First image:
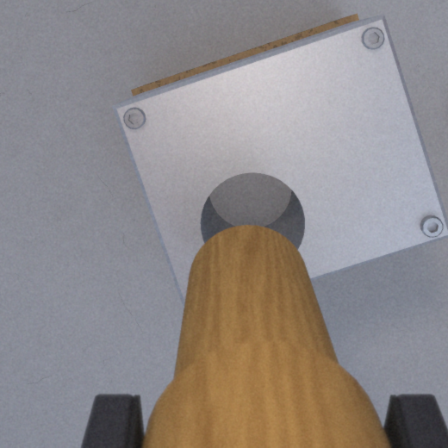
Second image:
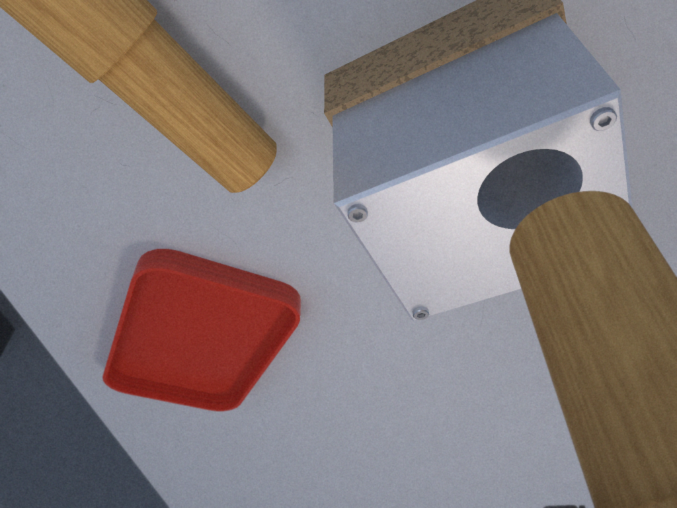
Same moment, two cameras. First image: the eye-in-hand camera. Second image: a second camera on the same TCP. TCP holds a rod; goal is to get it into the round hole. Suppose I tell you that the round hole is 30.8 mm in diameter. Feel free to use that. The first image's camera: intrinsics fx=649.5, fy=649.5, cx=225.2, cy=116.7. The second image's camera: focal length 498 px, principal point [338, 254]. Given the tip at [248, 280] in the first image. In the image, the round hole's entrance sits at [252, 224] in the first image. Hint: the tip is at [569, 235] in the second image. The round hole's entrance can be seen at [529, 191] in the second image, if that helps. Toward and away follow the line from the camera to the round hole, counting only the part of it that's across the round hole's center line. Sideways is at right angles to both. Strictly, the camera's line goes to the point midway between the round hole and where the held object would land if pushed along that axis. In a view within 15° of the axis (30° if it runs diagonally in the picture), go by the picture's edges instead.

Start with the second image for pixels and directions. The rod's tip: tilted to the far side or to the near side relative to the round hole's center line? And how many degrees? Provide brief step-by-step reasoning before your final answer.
If it were straight, the rod would be seen about 50° from end-on
It's seen about 48° from end-on
Its tail end leans 50 - 48 = 2° to the near side, so its tip points to the far side
=> far side, 2°
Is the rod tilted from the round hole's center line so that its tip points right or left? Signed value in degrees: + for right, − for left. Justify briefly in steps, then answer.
Tip at [569, 235]
50 mm back along its center line: [657, 420]
If it were straight, that would be at [660, 423]
The difference has a component of 2.4 px left
At about 6.1 px/mm, that's 2.4 / 6.1 = 0.4 mm
Its tail end leans asin(0.4 / 50) = 0° that way
=> 0
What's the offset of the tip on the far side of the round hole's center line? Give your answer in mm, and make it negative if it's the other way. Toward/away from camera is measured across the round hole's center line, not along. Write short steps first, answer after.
The second image: tip at [569, 235], round hole at [529, 191]
The first image: tip at [248, 280], round hole at [252, 224]
Let g be the gap along the axis, d the offset away from the second image's camera, and s the offset to the right in the second image
s ≈ 4.6 mm
In the second image it looks 14.0 mm out along the axis: 0.69 g + 0.72 d - 0.01 s = 14.0
In the first image it looks 14.1 mm out along the axis: 0.26 g - 0.9 d + 0.34 s = 14.1
Solving: g = 26.8 mm, d = -6.2 mm
=> -6.2
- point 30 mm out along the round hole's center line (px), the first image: [255, 256]
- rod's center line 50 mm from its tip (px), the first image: [257, 387]
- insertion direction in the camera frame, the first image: [0.02, -0.10, 0.99]
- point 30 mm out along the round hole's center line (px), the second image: [561, 265]
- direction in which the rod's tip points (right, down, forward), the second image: [0.01, -0.70, 0.71]
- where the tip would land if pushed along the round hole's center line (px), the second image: [538, 171]
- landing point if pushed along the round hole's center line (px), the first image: [247, 248]
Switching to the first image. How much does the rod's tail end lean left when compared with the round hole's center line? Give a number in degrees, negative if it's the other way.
-1
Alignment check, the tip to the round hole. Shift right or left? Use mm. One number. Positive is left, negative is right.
-2.1
